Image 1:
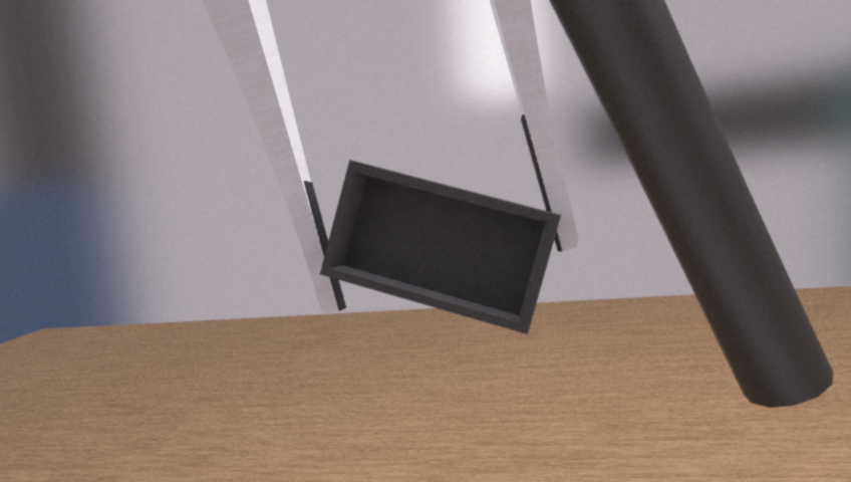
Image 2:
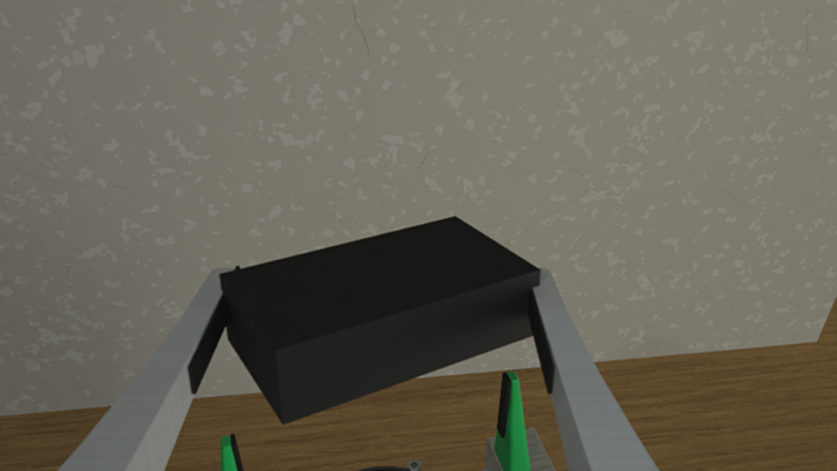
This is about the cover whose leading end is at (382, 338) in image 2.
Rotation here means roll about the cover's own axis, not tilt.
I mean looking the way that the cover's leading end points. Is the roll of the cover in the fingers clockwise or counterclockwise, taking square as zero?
counterclockwise

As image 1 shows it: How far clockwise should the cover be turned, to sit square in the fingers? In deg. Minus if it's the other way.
-31
